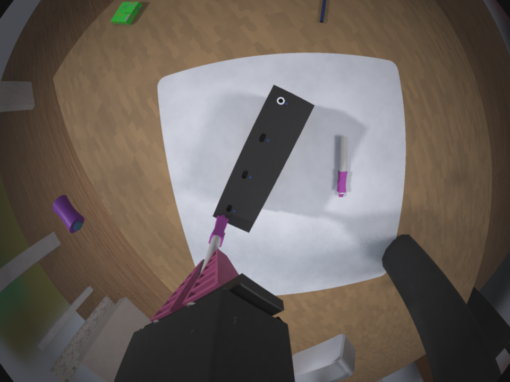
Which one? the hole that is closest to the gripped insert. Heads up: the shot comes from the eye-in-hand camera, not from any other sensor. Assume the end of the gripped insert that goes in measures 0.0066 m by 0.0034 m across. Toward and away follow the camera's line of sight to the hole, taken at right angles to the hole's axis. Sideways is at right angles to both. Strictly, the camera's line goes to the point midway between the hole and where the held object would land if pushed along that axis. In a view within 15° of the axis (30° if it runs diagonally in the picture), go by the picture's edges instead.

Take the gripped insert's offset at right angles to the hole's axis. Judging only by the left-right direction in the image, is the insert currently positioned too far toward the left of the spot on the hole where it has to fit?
Yes
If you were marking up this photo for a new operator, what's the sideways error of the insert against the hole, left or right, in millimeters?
Left, 1 mm
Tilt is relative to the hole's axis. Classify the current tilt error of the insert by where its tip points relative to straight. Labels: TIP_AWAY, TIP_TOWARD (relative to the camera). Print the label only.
TIP_TOWARD
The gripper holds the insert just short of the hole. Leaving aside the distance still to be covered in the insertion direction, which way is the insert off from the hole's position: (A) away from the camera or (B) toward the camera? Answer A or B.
A
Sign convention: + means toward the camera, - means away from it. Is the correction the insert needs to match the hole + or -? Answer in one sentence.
The correction is +.
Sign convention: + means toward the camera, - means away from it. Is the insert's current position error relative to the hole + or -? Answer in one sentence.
The error is -.
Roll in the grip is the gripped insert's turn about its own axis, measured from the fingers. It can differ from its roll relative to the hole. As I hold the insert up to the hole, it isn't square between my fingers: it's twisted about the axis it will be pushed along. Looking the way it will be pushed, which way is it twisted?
Counterclockwise
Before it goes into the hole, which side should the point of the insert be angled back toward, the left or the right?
It should be angled back toward the right.
